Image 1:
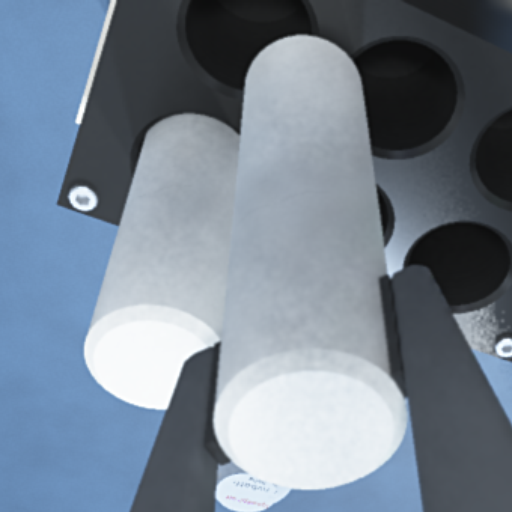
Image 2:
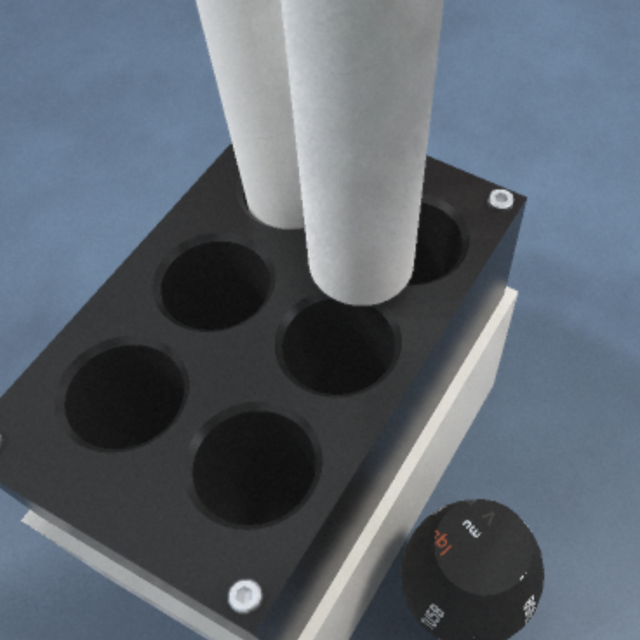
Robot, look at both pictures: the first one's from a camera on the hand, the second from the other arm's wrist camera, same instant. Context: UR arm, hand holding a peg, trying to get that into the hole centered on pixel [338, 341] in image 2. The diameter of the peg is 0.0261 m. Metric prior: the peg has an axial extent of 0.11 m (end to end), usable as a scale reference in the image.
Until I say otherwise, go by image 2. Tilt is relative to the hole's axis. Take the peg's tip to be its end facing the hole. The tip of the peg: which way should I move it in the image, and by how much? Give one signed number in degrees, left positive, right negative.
-2.1°

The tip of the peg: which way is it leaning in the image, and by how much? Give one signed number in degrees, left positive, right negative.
2.1°

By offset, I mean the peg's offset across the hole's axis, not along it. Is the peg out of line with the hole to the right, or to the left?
right

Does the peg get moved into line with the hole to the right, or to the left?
left

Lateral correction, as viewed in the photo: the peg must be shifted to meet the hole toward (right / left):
Left

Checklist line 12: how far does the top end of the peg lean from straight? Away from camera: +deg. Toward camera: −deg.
-2.2°

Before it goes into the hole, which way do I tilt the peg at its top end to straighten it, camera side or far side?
Far side

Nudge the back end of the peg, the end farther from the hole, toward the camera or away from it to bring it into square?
Away from it

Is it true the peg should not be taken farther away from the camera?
Yes

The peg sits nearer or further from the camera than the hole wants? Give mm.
Further, 20.5 mm.
